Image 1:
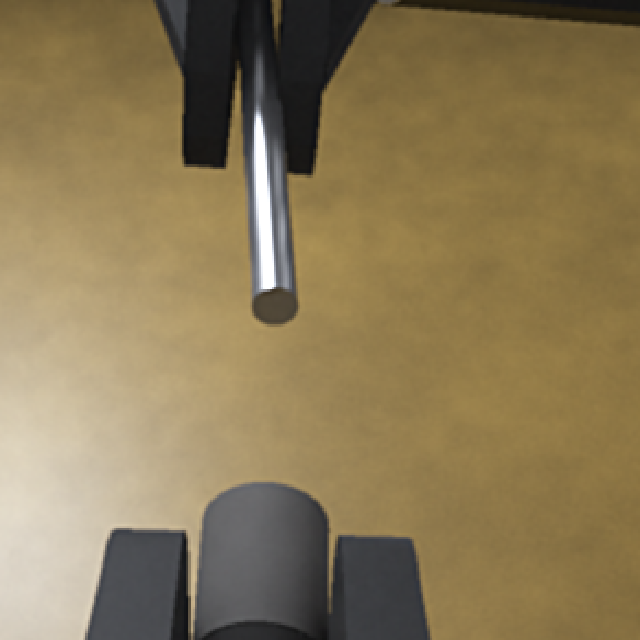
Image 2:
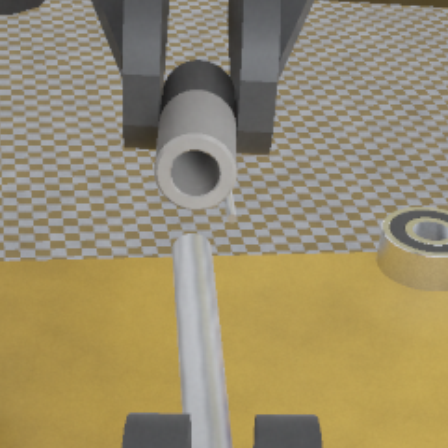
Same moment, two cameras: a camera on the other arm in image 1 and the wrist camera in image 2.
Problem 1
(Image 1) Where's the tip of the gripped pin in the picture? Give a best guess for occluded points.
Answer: (275, 306)
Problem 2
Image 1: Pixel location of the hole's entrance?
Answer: (265, 522)
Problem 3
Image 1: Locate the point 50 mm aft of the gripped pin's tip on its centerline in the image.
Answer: (256, 29)
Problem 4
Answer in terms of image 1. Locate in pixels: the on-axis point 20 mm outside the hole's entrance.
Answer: (273, 347)
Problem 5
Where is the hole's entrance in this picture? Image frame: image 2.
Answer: (195, 174)
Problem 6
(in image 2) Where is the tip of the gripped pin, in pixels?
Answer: (191, 250)
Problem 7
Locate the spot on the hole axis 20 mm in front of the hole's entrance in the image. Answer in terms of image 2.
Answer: (191, 257)
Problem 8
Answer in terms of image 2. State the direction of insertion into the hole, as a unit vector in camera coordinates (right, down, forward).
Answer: [-0.02, -0.61, 0.79]
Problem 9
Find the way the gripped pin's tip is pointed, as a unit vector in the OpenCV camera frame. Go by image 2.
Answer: [-0.09, -0.66, 0.75]
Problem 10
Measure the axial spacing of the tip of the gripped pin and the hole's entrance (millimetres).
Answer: 23 mm
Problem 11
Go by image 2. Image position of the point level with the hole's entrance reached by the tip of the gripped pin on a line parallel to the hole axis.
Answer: (196, 156)
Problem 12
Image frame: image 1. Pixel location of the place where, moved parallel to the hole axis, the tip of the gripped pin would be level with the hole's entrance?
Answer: (265, 502)
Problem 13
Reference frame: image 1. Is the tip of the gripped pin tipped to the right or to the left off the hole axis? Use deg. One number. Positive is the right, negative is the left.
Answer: 4.0
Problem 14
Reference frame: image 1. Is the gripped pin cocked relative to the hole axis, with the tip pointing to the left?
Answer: no
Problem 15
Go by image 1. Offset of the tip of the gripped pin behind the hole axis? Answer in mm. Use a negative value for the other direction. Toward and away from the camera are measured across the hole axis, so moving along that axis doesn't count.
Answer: -2
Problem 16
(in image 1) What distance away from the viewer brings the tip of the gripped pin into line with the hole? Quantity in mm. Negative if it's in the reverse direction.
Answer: 2
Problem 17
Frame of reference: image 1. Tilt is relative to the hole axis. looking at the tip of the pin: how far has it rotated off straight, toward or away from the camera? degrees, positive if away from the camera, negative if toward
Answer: -3.4°
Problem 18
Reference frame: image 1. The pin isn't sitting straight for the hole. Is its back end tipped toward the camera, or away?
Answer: Away
